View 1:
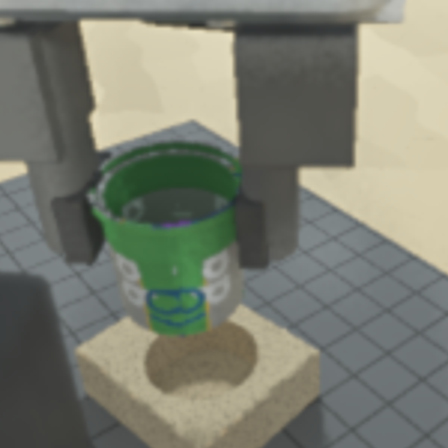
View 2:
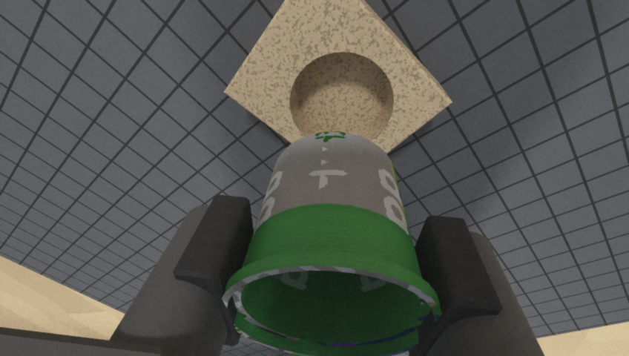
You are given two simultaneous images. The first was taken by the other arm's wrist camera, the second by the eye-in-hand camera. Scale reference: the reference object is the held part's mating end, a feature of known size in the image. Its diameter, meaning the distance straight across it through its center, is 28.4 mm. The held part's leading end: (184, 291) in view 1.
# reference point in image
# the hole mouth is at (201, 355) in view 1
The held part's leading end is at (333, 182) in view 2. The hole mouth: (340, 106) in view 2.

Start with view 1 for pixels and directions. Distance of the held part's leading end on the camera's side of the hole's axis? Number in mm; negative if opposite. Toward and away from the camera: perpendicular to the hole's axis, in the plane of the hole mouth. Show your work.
View 1: leading end at (184, 291), hole at (201, 355)
View 2: leading end at (333, 182), hole at (340, 106)
Let g be the gap along the axis, d the offset away from view 1's camera, and s the offset to the right in view 1
s ≈ -2.3 mm
In view 1 it looks 15.5 mm out along the axis: 0.72 g + 0.7 d + 0.01 s = 15.5
In view 2 it looks 17.5 mm out along the axis: 0.41 g - 0.89 d - 0.2 s = 17.5
Solving: g = 27.7 mm, d = -6.4 mm
=> +6.4
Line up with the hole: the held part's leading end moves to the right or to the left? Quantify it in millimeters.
right, 2.3 mm
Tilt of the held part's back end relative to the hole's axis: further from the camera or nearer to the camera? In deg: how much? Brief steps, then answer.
If it were straight, the held part would be seen about 51° from end-on
It's seen about 47° from end-on
Its back end leans 51 - 47 = 4° nearer to the camera, so its leading end points further from the camera
=> nearer, 4 deg
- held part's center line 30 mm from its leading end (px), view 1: (170, 187)
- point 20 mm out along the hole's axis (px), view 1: (194, 299)
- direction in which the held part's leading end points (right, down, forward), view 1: [-0.01, 0.78, 0.62]
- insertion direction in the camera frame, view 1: [0.01, 0.82, 0.57]
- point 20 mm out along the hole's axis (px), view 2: (338, 141)
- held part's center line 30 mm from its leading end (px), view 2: (328, 312)
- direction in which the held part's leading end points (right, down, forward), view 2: [0.07, -0.67, 0.74]
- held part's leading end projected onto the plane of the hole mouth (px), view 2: (336, 126)
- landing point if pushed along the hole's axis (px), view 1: (195, 374)
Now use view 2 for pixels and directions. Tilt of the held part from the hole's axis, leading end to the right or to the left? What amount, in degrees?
left, 1 deg
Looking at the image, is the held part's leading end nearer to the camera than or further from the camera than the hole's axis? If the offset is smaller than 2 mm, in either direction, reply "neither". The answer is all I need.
further
